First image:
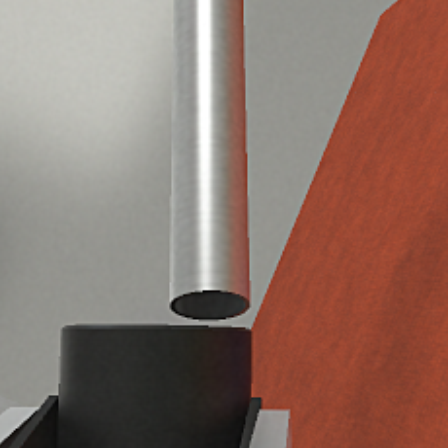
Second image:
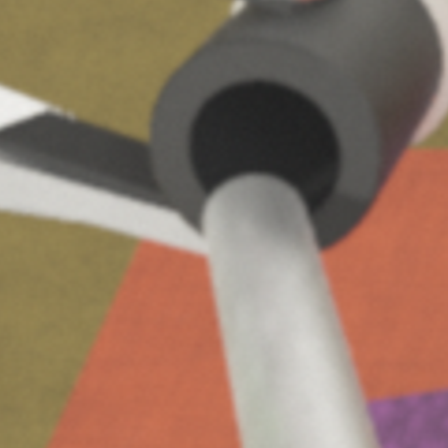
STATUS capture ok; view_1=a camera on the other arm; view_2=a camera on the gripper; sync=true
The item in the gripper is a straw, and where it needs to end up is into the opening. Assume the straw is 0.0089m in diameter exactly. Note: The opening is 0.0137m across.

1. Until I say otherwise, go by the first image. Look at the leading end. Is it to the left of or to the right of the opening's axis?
right
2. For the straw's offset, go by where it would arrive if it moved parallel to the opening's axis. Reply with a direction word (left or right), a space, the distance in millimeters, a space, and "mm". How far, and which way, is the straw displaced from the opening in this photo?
right 5.7 mm
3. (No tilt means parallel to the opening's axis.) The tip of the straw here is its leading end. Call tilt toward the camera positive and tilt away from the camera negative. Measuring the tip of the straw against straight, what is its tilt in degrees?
+19°
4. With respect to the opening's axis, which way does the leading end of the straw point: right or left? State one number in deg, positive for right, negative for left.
+1
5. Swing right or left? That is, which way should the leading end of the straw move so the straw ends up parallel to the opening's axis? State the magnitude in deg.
left, 1°
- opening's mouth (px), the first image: (157, 327)
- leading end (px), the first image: (210, 305)
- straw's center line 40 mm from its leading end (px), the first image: (208, 12)
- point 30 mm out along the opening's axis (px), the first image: (164, 62)
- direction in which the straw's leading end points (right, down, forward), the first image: [0.04, 0.90, -0.43]
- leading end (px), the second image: (255, 223)
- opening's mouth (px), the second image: (264, 153)
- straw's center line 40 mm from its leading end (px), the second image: (302, 415)
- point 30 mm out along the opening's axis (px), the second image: (163, 282)
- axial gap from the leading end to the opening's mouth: 2.5 mm
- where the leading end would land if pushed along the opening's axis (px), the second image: (262, 213)
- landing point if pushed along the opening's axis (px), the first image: (209, 327)
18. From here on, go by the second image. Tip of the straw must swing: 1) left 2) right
2
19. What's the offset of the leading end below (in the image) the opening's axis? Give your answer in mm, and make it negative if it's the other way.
+5.7
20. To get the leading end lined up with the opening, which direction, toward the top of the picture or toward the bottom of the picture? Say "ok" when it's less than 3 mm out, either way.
up
